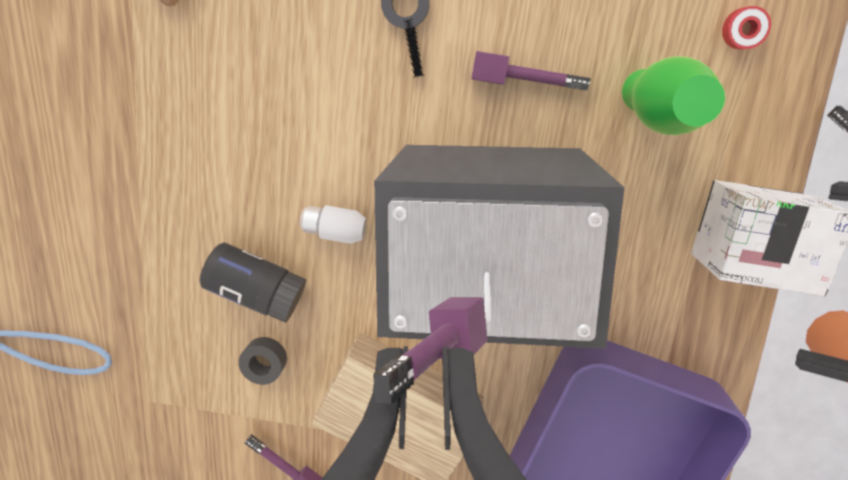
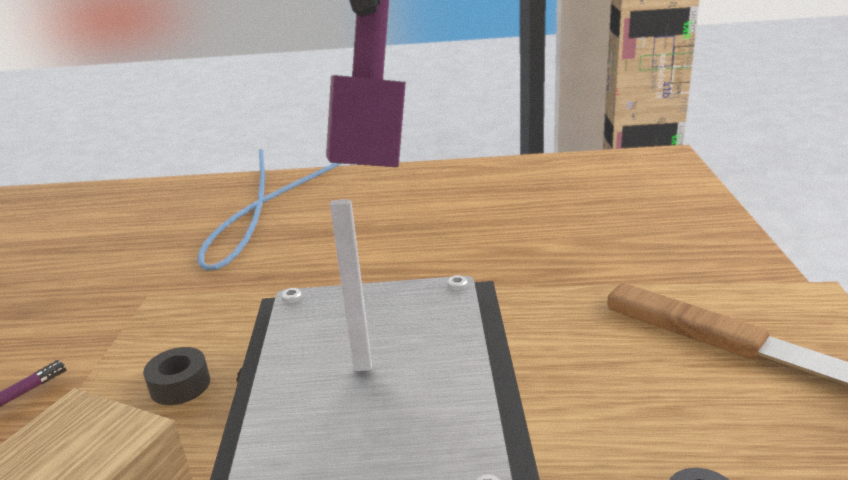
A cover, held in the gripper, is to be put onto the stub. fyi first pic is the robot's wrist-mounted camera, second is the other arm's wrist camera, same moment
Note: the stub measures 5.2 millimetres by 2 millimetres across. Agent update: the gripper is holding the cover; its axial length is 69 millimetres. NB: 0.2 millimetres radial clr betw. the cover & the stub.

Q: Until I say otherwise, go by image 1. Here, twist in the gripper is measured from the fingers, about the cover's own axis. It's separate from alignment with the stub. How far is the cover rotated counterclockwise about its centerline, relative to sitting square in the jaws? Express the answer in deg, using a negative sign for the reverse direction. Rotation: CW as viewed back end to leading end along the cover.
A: 6.0
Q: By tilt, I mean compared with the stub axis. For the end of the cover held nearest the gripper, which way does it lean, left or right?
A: left
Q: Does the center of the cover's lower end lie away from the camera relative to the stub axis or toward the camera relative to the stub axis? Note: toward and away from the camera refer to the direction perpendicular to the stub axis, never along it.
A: toward
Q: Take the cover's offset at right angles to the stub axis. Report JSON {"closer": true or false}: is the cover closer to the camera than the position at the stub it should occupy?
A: {"closer": true}
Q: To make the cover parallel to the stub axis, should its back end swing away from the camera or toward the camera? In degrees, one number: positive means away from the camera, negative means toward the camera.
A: 10.3
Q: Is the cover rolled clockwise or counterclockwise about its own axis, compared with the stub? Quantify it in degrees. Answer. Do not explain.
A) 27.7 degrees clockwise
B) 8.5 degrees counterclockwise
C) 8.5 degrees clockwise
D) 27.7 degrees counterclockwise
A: B
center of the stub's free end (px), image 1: (488, 326)
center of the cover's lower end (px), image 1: (468, 319)
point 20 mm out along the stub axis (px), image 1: (489, 353)
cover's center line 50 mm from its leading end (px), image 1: (412, 364)
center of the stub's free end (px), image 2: (340, 200)
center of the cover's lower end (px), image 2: (361, 162)
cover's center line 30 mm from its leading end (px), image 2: (370, 33)
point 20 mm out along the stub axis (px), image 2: (329, 119)
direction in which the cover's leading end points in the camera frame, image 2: [-0.09, 0.98, 0.20]
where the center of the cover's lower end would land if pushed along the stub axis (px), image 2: (364, 186)
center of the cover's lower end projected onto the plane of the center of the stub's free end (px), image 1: (468, 312)
